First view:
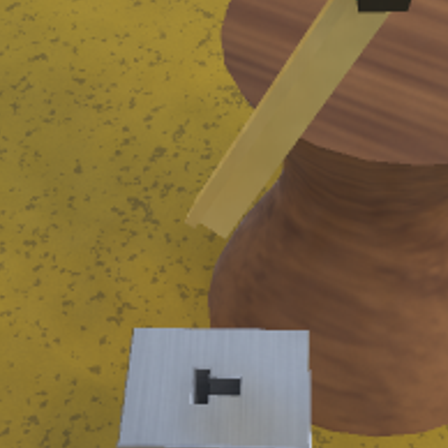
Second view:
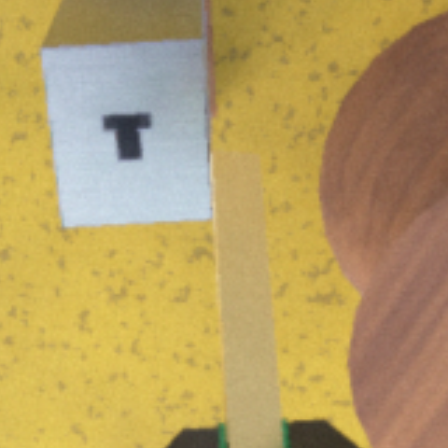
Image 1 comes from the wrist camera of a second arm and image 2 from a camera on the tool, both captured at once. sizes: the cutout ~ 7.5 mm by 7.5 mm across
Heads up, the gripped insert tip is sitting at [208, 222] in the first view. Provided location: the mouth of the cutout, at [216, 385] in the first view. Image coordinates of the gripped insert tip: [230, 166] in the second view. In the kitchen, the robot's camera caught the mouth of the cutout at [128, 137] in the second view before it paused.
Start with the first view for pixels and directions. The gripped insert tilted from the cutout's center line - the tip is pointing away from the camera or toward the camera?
away
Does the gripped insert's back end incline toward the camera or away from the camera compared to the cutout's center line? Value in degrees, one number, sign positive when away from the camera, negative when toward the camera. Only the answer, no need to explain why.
-2
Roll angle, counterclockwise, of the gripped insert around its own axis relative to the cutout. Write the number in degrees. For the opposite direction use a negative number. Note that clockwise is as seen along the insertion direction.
-13
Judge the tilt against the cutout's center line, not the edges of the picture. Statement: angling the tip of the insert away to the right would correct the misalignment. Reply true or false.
true
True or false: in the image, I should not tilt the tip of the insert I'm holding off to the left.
True
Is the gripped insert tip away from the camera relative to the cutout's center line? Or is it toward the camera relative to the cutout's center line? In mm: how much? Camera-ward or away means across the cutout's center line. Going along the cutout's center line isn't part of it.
away, 16.3 mm
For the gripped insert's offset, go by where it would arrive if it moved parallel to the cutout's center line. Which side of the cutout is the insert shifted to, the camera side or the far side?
The far side, 16.3 mm.
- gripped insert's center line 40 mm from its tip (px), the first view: [352, 16]
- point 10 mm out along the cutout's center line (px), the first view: [215, 343]
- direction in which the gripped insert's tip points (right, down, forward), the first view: [-0.47, 0.55, 0.69]
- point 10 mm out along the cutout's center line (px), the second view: [125, 158]
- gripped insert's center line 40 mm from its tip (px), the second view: [246, 404]
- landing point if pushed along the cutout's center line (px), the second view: [227, 123]
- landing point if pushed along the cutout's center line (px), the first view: [211, 313]
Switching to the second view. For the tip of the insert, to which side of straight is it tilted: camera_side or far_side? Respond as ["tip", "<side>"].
["tip", "camera_side"]
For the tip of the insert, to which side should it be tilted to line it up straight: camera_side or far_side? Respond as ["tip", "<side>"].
["tip", "far_side"]
